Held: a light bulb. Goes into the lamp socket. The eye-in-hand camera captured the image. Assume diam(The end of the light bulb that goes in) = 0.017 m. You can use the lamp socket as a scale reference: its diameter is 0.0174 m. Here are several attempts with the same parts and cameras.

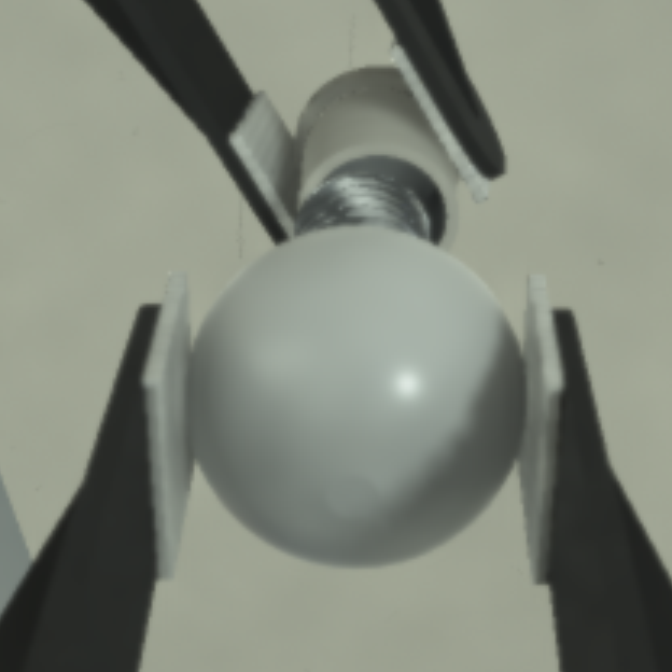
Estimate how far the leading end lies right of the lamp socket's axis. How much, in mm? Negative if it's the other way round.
-2.0

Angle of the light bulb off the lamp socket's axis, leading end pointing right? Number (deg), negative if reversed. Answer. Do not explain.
0
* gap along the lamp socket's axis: 8.4 mm

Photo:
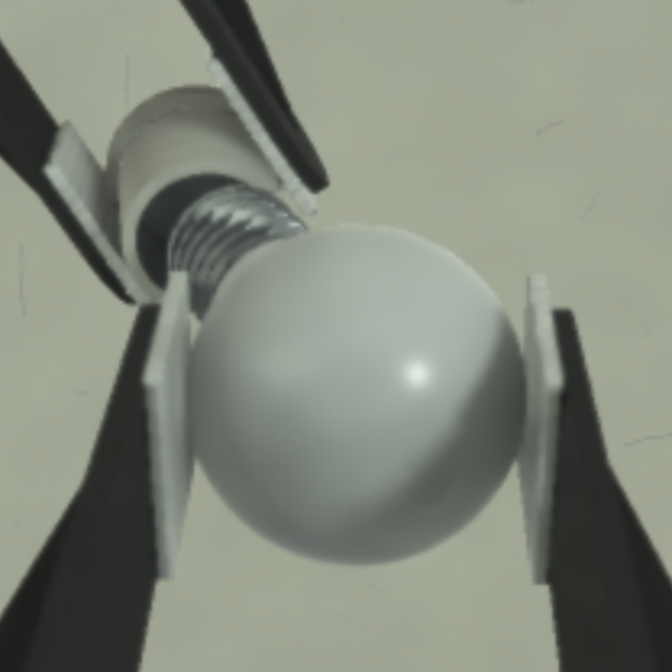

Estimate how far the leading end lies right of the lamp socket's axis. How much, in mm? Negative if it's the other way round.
+2.6

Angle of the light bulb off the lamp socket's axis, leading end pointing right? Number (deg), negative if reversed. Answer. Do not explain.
-15
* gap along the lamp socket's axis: 2.1 mm

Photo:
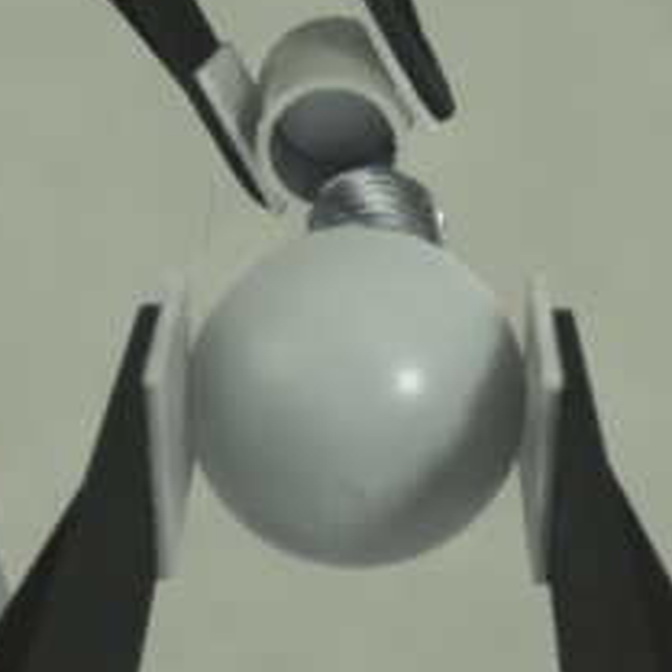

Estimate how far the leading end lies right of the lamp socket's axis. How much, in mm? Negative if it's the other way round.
+6.2

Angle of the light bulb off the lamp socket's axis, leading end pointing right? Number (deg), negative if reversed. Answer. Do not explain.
+2
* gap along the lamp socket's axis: 25.3 mm

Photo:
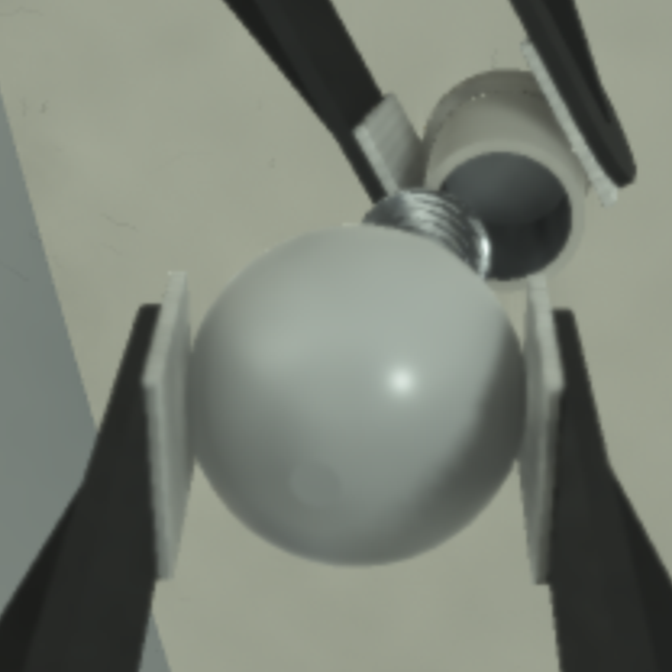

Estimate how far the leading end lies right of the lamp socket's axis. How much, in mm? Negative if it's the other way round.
-8.8

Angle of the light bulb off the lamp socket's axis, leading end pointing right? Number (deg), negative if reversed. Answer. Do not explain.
+6
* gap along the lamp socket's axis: 5.0 mm

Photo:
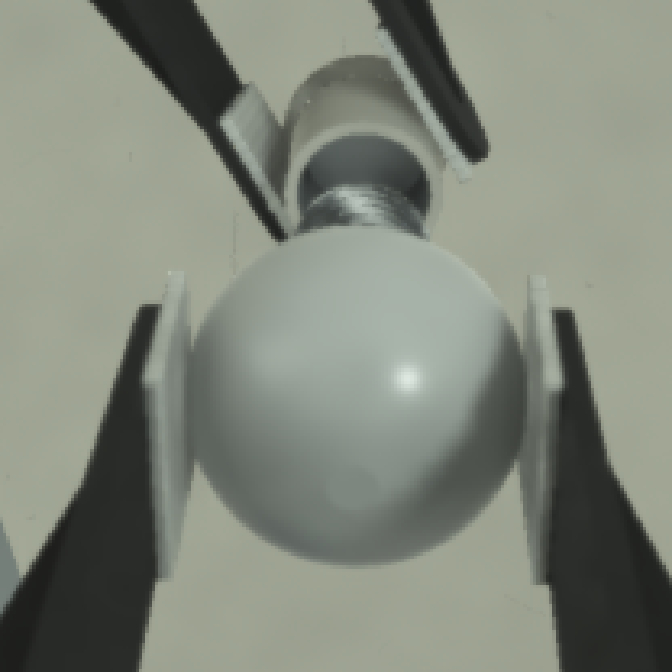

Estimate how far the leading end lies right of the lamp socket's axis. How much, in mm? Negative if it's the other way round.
0.0

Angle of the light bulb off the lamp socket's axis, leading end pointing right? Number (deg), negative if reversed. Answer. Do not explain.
0
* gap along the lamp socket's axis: 14.7 mm

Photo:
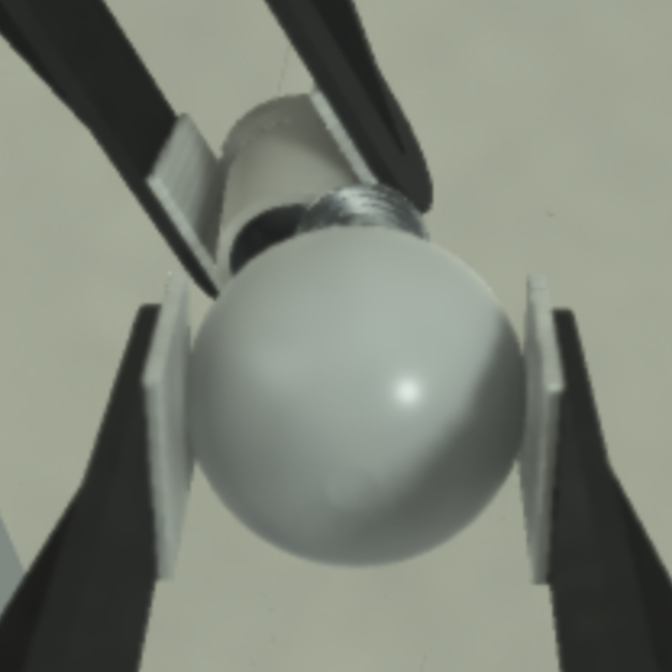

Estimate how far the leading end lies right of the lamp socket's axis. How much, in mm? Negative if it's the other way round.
+7.7

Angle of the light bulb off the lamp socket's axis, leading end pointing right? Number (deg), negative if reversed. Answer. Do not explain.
+1
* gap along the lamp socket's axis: 1.3 mm

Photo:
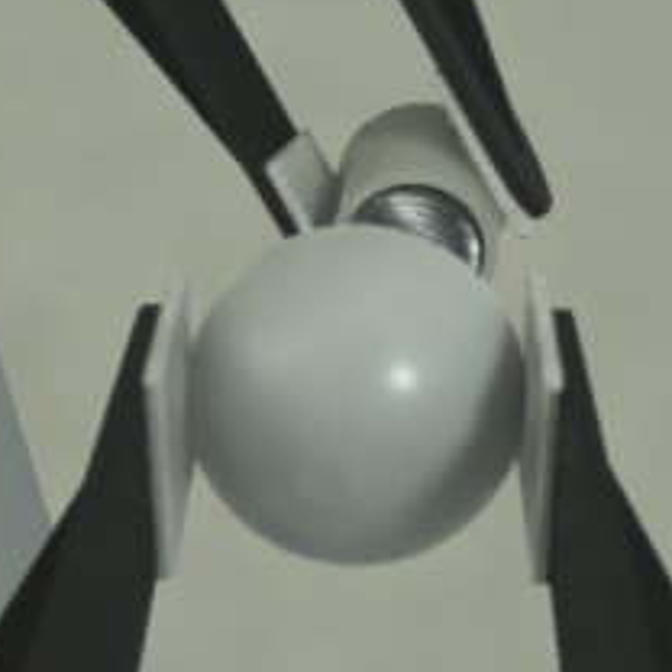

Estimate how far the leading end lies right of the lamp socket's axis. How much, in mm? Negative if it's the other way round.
-0.1

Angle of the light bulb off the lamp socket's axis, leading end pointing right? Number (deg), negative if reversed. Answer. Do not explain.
+5
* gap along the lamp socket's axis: 0.9 mm

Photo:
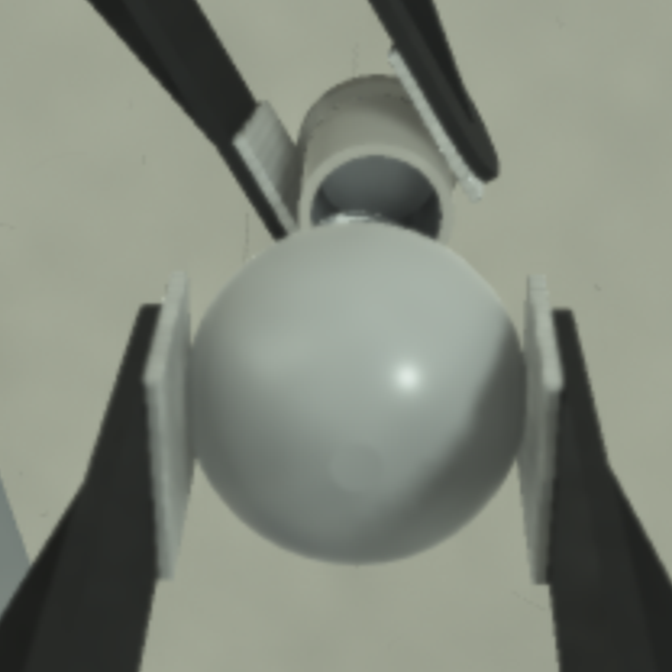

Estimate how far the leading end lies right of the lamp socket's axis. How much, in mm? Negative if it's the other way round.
-2.2

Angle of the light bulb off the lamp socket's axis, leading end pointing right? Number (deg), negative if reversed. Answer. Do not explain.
-1
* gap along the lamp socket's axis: 17.1 mm
